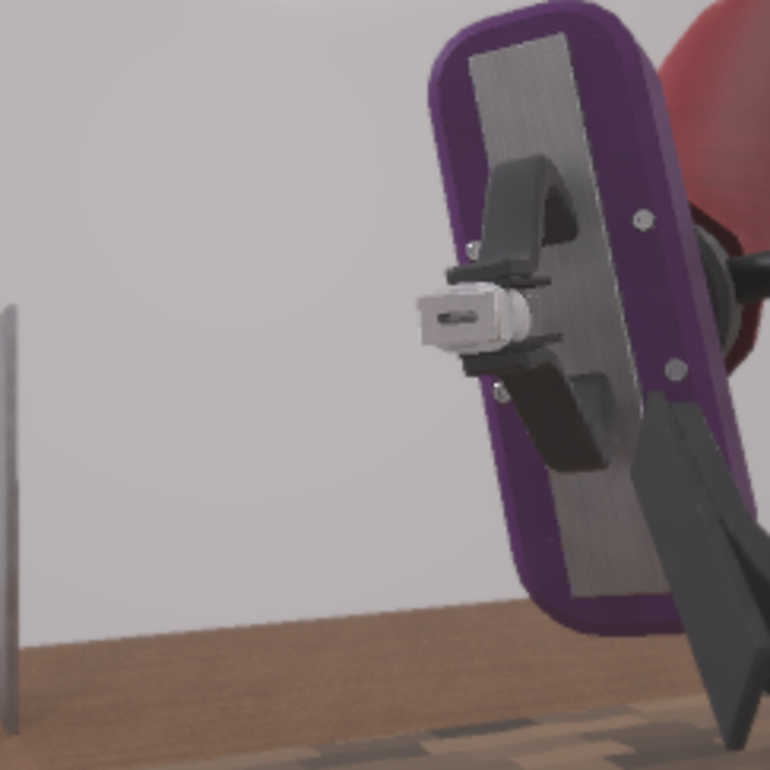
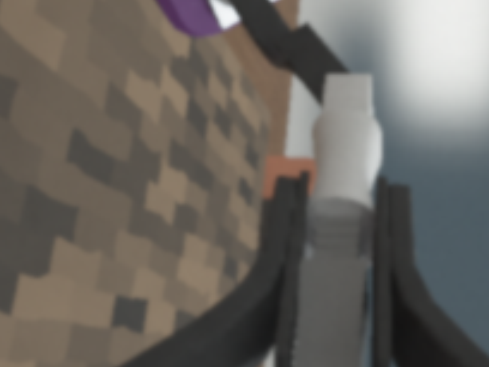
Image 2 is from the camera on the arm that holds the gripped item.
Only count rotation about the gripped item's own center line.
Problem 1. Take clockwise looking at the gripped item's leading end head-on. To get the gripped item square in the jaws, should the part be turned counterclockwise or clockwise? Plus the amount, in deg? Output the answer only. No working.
5° counterclockwise
